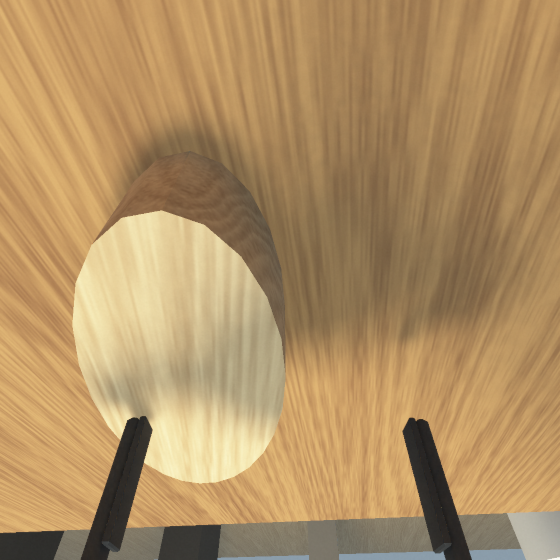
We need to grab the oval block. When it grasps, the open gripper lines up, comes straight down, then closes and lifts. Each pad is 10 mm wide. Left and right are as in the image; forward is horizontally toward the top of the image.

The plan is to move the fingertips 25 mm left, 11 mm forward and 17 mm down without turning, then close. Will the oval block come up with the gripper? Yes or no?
Yes

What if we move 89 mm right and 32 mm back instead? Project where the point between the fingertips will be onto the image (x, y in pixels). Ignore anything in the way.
[499, 461]

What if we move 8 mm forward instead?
[277, 412]

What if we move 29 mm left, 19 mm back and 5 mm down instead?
[203, 434]

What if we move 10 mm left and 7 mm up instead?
[245, 445]

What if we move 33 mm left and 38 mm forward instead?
[154, 356]

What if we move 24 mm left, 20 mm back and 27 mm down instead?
[223, 384]

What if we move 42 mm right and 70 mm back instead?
[367, 493]
